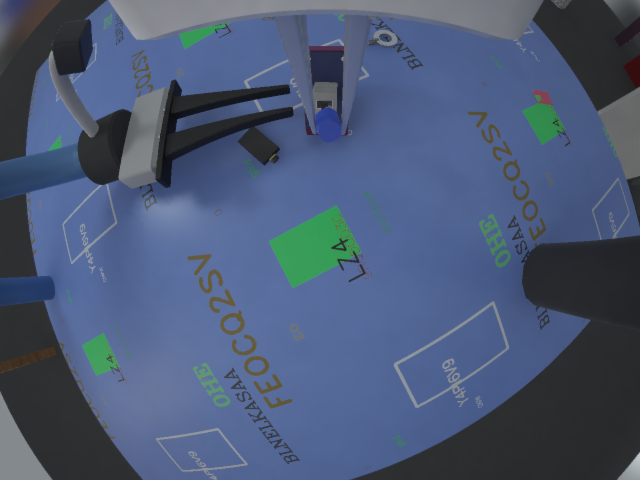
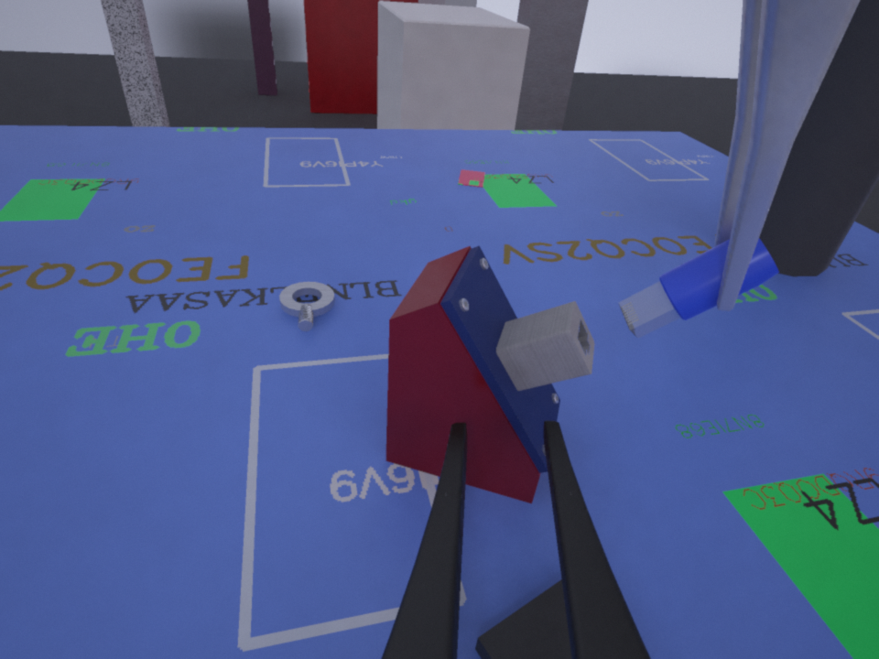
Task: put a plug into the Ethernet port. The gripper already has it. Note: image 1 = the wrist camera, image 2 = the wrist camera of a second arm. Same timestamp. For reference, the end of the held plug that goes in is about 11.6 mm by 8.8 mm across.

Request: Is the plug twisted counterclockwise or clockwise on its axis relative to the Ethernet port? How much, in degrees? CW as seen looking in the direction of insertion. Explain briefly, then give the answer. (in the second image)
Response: Across its tip, its midline runs from (621, 307) to (633, 334)
Matched to the Ethernet port, that would run from (625, 312) to (629, 329)
So it's rolled about 28° counterclockwise
=> 28 deg counterclockwise
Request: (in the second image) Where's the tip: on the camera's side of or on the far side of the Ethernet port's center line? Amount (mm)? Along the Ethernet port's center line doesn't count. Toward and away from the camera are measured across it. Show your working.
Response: The second image: tip at (627, 320), Ethernet port at (582, 336)
The first image: tip at (325, 111), Ethernet port at (324, 104)
Let g be the gap along the axis, d the offset away from the second image's camera, and s the offset downward in the second image
s ≈ -1.3 mm
In the second image it looks 15.2 mm out along the axis: 0.97 g + 0.26 d = 15.2
In the first image it looks 1.6 mm across the axis (right is positive): 0.91 d - 0.41 s = 1.6
Solving: g = 15.4 mm, d = 1.2 mm
=> 1.2 mm to the far side
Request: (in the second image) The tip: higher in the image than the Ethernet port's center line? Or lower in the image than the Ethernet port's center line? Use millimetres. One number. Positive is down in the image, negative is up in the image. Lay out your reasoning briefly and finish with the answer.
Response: Tip at (627, 320), Ethernet port at (582, 336)
Gap along the axis ≈ 15.4 mm
Pushed straight in, it lands at (582, 332)
Its miss has a component of 3.9 px up in the image
Scale that way ≈ 2.91 px/mm
Offset = 3.9 / 2.91 = 1.3 mm
=> -1.3
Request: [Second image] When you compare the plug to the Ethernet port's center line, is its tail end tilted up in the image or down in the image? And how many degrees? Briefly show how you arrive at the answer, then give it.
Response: Tip at (627, 320)
30 mm back along its center line: (718, 275)
If it were straight, that would be at (726, 293)
The difference has a component of 20.1 px up in the image
At about 3.29 px/mm, that's 20.1 / 3.29 = 6.1 mm
Its tail end leans asin(6.1 / 30) = 12° that way, so its tip points down in the image
=> 12 deg up
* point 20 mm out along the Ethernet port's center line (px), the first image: (322, 115)
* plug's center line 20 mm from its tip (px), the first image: (327, 120)
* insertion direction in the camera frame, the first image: [0.07, -0.79, 0.61]
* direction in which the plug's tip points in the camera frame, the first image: [-0.04, -0.67, 0.74]
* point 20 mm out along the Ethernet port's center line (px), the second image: (642, 320)
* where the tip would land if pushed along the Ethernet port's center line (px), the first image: (326, 103)
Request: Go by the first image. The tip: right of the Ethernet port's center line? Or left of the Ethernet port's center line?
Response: right
